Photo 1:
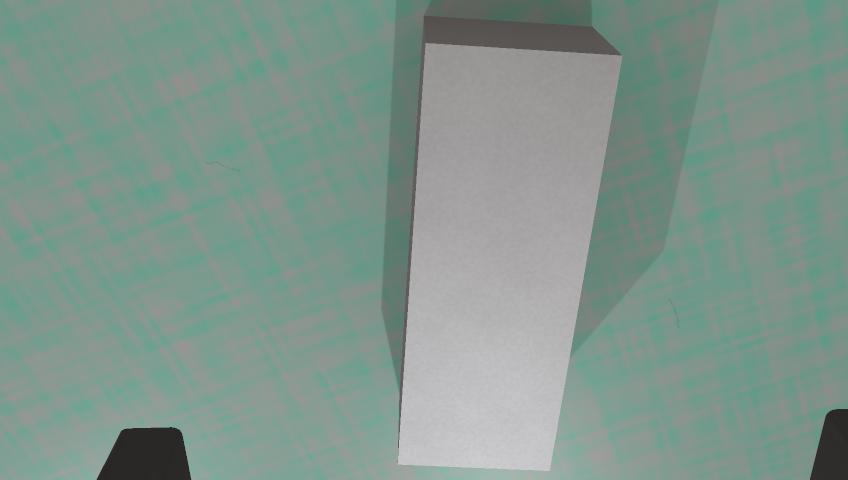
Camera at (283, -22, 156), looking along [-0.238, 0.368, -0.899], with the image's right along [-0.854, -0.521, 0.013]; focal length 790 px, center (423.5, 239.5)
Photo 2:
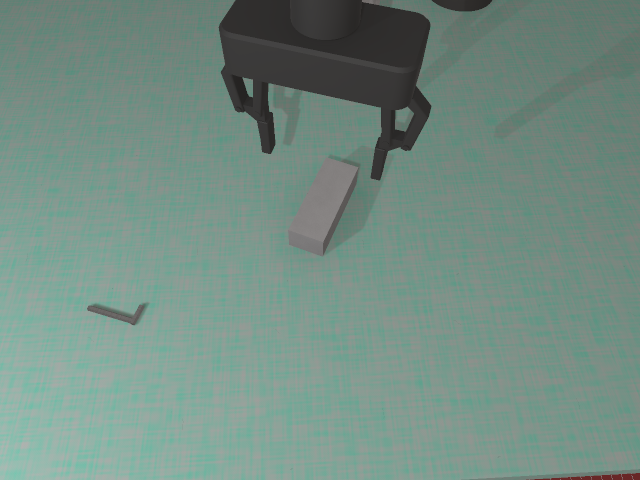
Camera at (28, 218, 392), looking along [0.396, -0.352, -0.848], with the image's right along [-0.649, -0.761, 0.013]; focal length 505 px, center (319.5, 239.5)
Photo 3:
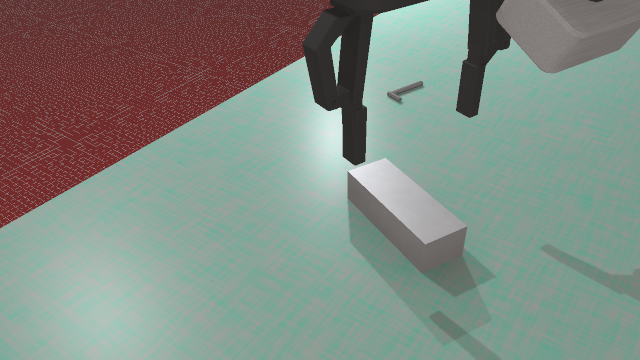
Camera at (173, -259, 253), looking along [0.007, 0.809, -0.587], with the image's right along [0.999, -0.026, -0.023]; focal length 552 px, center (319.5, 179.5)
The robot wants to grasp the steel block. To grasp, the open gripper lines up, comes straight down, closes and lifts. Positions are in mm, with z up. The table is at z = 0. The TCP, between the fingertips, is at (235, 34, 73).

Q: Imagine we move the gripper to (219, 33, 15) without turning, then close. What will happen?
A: It's held firmly, and lifts cleanly.
